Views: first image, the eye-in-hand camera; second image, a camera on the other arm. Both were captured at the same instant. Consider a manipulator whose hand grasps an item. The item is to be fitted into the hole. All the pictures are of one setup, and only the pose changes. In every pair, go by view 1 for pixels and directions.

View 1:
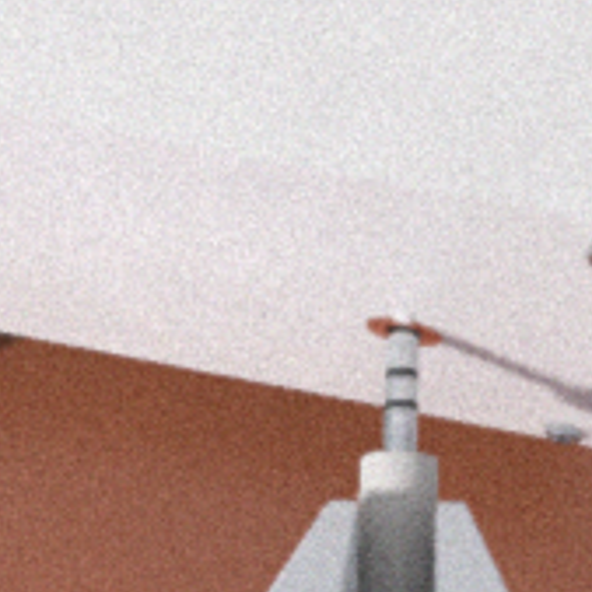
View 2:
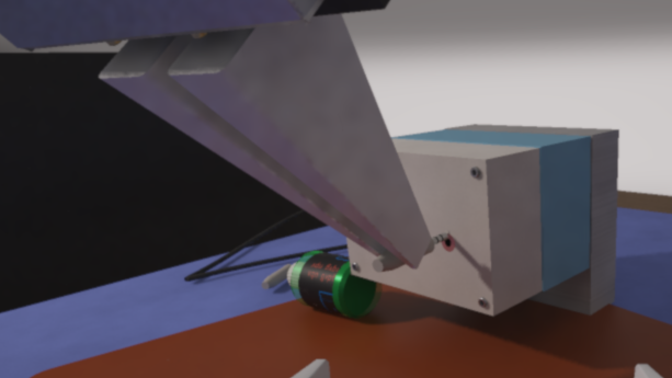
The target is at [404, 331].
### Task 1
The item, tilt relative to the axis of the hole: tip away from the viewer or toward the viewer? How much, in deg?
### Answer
1.5° away
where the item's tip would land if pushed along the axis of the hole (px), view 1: [405, 321]
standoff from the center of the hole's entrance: 2 mm

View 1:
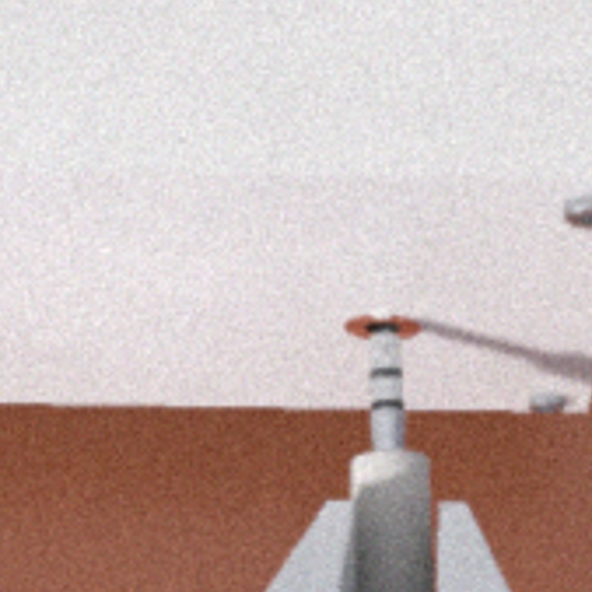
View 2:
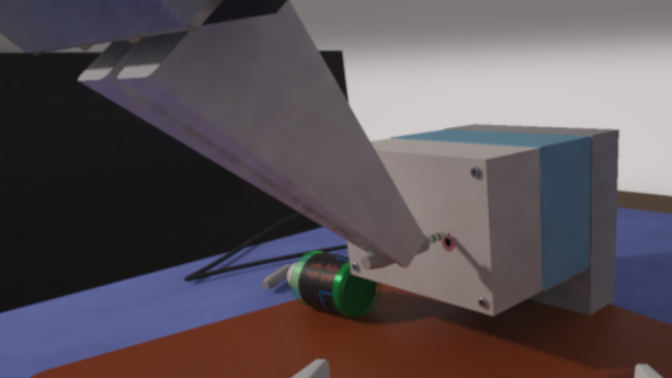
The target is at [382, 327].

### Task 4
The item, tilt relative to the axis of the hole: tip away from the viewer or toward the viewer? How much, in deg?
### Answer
0.4° away
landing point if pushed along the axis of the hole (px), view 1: [385, 314]
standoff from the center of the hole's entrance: 2 mm

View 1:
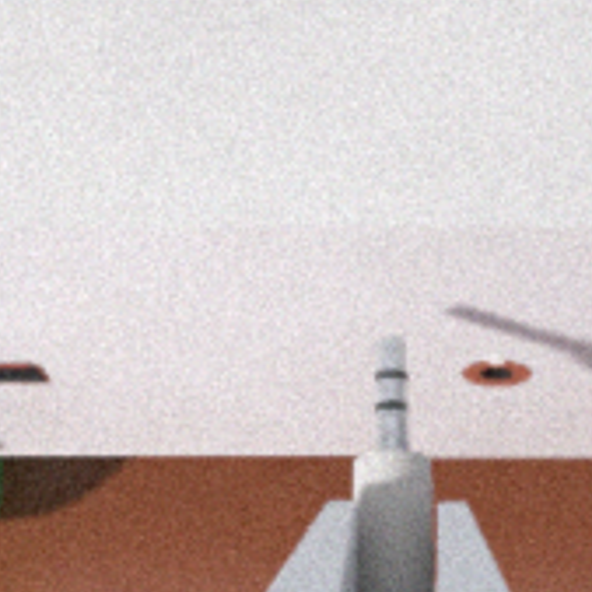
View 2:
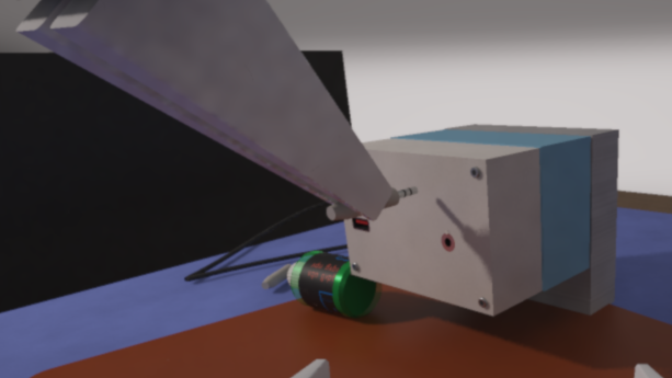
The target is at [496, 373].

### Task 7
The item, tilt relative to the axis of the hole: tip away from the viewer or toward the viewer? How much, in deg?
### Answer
0.7° toward
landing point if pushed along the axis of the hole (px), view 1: [392, 289]
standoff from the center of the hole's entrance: 6 mm

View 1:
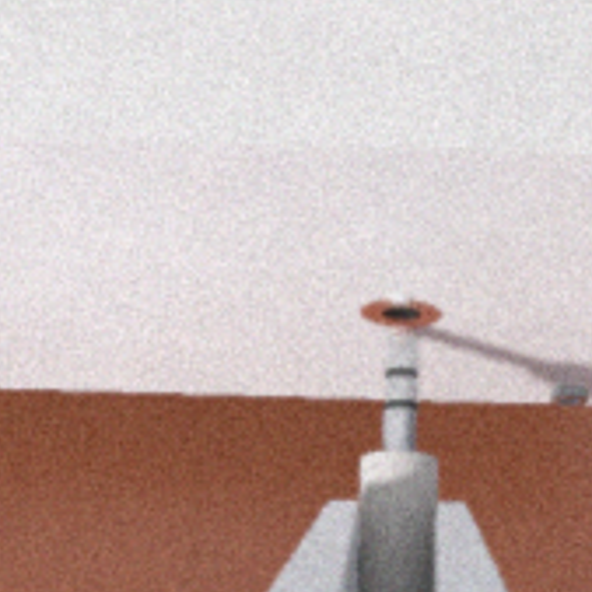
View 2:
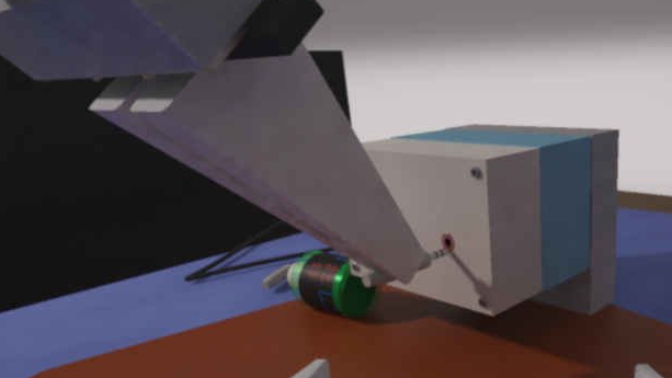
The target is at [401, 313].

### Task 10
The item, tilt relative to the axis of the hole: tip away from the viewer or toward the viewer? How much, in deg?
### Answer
0.1° away
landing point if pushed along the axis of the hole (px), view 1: [403, 325]
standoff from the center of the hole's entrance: 1 mm

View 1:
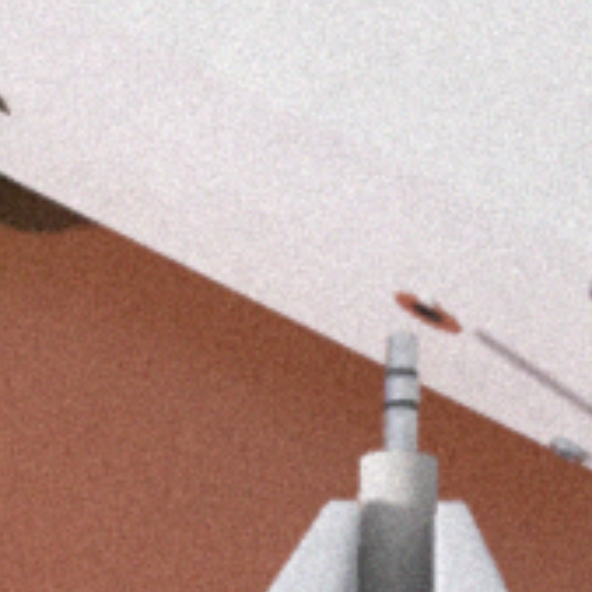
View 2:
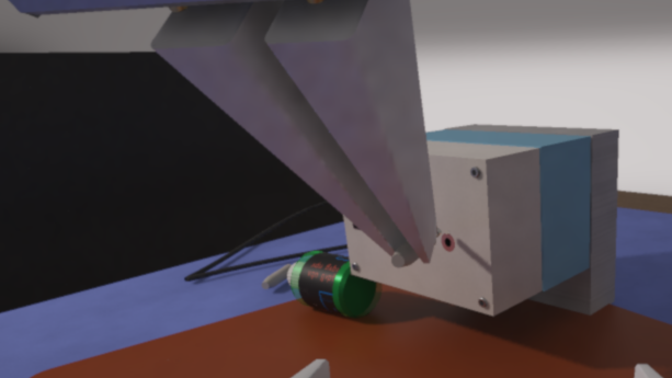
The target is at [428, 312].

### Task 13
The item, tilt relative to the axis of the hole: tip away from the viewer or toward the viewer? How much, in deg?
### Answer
6.9° away
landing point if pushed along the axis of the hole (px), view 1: [426, 293]
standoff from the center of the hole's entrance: 5 mm

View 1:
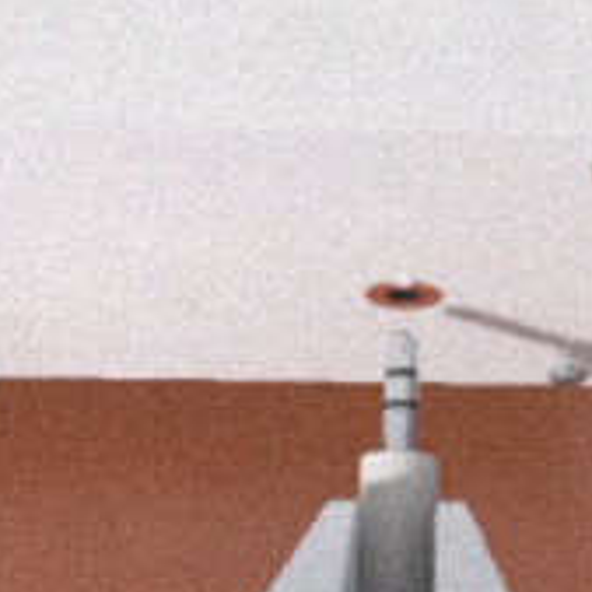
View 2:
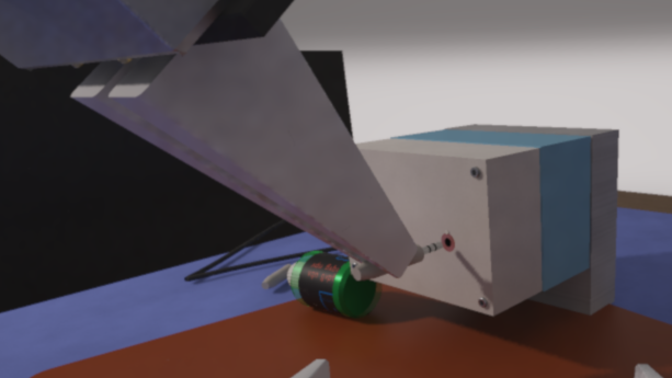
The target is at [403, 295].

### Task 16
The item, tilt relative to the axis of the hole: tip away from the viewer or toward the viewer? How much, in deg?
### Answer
0.0°
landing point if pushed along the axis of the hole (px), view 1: [403, 295]
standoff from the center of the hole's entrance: 5 mm
